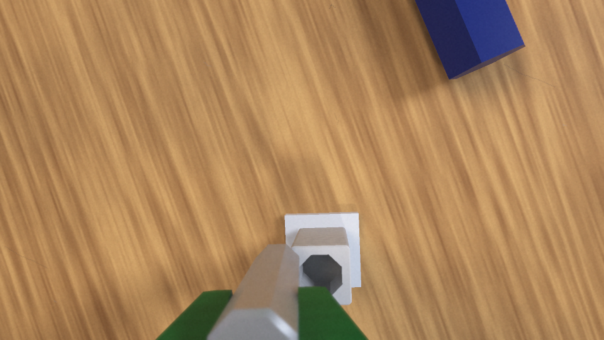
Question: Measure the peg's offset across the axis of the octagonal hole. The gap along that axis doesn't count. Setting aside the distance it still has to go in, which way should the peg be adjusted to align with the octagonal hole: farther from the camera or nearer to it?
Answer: Farther

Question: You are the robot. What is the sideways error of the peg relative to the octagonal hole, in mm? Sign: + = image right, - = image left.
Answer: -13.8 mm

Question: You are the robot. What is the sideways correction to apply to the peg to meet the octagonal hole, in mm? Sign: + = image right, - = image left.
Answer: +13.8 mm

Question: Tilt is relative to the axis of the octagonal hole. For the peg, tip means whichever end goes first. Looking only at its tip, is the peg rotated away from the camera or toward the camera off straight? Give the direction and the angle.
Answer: Away from the camera, 5°

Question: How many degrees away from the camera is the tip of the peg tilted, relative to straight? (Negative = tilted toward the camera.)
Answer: 5°

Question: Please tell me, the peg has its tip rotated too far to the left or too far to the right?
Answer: Too far to the left.

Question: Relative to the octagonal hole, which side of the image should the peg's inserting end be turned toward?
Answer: Right
